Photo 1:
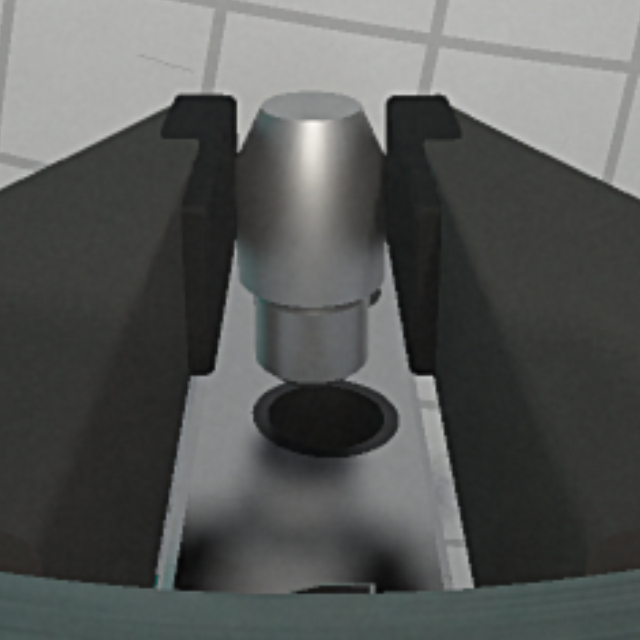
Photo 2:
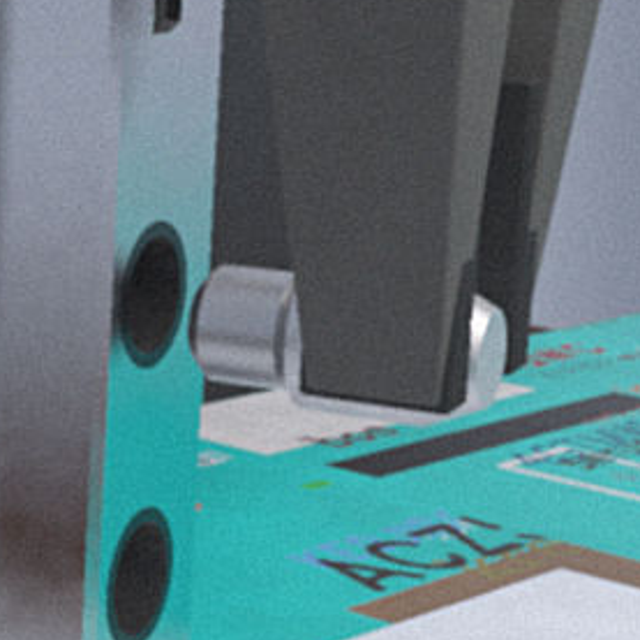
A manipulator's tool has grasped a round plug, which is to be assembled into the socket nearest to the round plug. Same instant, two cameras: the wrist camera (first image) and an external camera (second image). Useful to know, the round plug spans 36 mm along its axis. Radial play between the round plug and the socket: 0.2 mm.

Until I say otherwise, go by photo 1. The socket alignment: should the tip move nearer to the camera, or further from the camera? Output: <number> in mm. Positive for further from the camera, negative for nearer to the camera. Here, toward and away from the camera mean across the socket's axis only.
-3
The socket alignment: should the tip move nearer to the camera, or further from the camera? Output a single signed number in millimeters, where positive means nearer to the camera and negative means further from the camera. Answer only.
3
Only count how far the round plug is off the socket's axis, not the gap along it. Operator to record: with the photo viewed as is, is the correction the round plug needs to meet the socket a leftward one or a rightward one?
Rightward
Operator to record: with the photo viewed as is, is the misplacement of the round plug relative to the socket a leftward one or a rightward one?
Leftward
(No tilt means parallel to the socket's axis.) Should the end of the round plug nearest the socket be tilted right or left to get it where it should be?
left
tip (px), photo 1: [312, 367]
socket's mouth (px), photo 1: [326, 416]
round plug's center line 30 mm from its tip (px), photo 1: [311, 153]
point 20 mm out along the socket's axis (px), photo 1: [335, 283]
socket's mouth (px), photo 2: [153, 294]
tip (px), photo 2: [203, 320]
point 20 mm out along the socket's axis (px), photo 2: [304, 315]
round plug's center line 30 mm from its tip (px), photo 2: [440, 351]
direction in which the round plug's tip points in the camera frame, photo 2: [-0.87, -0.12, 0.47]
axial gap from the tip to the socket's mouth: 6 mm
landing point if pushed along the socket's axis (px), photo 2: [160, 314]
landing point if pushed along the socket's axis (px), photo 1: [309, 403]
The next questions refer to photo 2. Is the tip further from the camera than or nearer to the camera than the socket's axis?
further
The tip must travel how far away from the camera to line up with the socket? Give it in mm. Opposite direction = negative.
-3
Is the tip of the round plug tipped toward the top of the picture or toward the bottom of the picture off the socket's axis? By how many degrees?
down, 0.4°
